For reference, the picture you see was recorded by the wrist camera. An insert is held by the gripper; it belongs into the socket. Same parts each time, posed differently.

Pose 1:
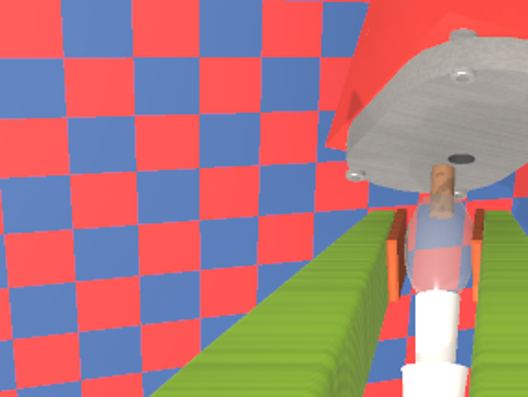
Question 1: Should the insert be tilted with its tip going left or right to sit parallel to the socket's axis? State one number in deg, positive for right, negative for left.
-1.0

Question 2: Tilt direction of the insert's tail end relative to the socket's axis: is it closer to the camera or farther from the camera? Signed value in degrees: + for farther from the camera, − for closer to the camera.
-1.2

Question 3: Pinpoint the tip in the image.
[443, 168]

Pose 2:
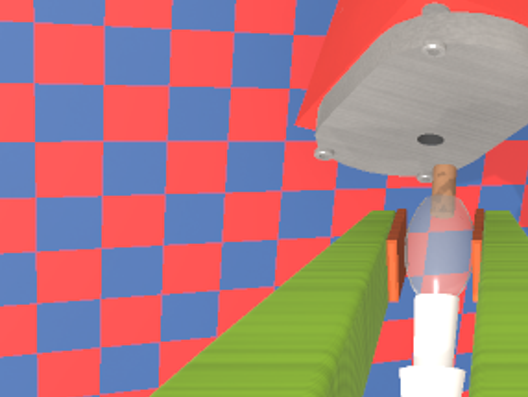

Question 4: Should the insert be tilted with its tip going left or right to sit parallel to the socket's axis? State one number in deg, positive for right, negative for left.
-1.1

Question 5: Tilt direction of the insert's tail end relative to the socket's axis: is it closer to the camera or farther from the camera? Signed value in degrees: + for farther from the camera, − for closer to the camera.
3.0

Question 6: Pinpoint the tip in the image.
[445, 167]

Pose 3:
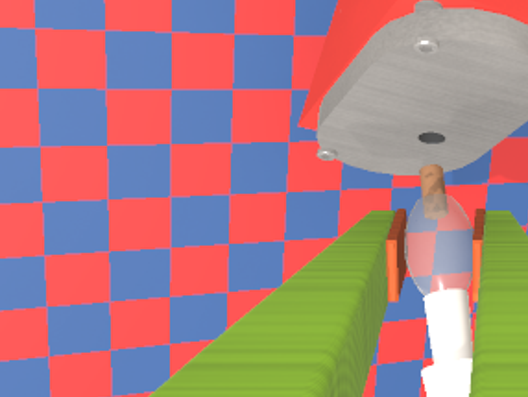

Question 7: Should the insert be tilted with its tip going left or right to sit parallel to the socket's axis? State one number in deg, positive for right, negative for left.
8.7

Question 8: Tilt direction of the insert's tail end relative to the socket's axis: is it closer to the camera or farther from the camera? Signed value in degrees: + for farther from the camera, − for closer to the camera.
-1.0

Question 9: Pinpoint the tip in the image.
[431, 169]

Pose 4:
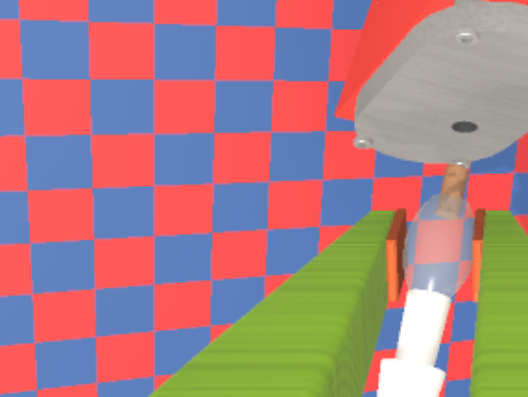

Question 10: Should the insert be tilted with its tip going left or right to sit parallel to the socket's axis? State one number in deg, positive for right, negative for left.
-9.9

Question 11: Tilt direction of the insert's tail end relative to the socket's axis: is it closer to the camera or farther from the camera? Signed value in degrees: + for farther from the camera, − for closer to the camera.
1.7

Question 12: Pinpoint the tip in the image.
[457, 169]

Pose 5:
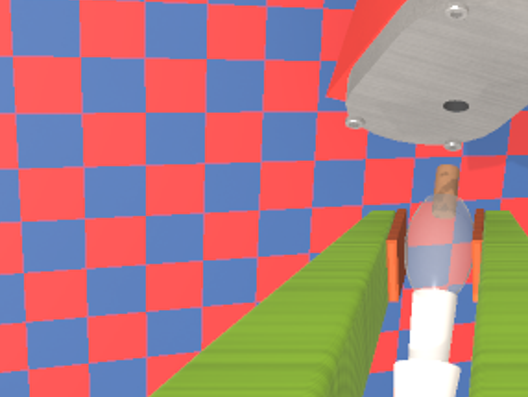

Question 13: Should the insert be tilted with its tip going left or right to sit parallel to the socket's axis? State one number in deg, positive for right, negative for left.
-3.4

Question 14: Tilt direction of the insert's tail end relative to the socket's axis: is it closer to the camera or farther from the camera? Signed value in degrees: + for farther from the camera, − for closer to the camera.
-1.5

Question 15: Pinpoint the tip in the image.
[448, 169]

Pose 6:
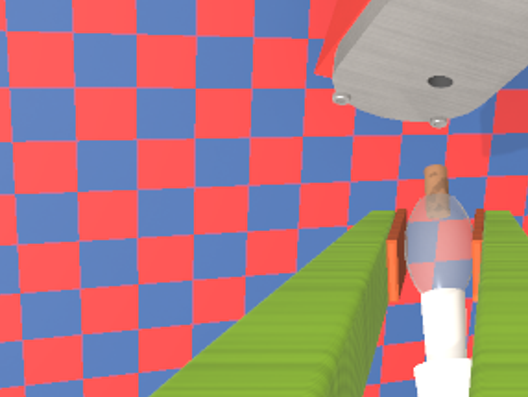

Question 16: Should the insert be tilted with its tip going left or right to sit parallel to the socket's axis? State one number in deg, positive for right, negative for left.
5.4

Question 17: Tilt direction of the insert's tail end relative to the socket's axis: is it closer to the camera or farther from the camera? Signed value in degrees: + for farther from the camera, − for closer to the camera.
-2.5

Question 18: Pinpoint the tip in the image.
[435, 169]

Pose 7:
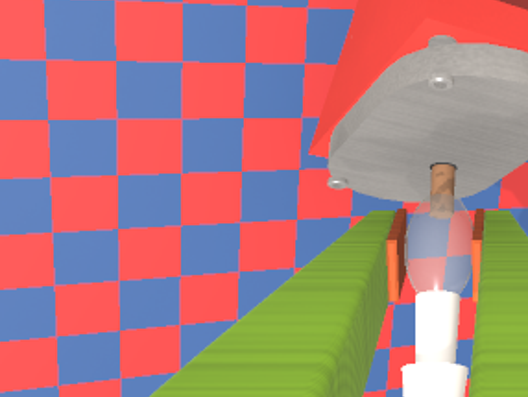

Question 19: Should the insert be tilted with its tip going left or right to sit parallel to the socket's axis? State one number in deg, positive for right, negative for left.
0.0

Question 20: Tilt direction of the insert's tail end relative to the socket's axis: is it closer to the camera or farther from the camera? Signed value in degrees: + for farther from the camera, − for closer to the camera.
0.0

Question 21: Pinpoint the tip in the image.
[443, 168]

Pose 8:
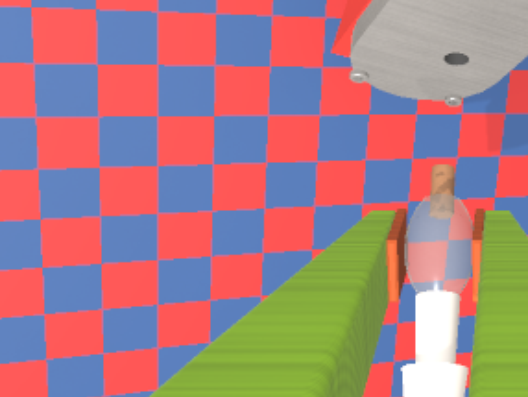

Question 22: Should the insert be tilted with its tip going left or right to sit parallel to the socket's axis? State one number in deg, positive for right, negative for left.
0.0

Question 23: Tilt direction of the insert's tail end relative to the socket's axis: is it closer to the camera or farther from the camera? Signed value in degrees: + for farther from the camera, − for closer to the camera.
0.0

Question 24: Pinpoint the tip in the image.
[443, 168]
